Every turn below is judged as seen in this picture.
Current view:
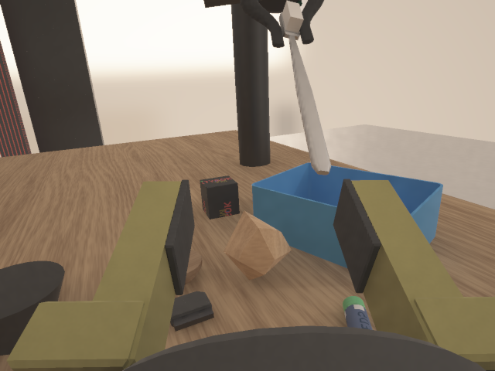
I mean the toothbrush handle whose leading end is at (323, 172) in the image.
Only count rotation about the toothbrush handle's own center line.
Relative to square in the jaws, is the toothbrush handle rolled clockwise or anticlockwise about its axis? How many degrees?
Clockwise, 21°
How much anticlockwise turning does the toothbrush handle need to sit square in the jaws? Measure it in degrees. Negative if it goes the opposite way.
21
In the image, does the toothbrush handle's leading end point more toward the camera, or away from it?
Toward
